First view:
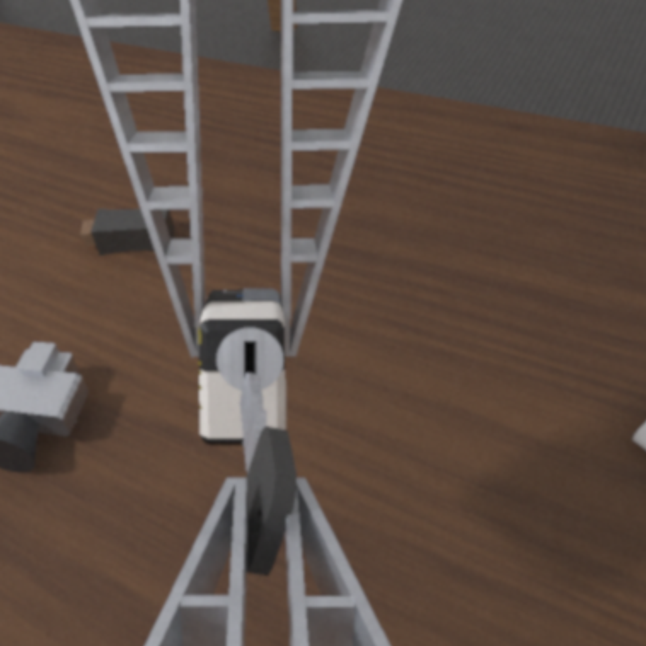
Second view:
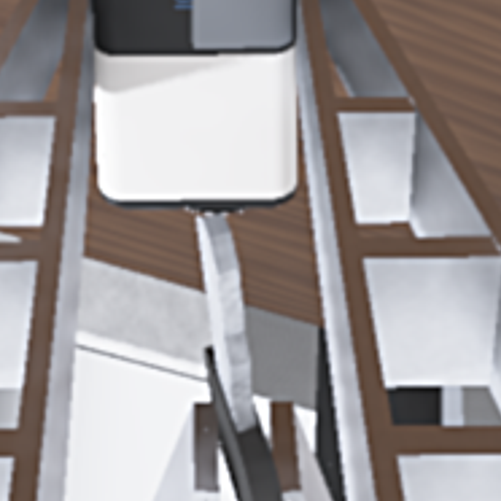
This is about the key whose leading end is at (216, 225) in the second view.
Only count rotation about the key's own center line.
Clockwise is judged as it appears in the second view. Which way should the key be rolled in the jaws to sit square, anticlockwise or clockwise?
clockwise
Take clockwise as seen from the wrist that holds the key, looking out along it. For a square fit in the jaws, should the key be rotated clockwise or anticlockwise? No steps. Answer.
anticlockwise
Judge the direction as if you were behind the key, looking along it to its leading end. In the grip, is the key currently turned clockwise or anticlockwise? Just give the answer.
clockwise
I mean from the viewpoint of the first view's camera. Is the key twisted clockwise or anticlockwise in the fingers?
clockwise
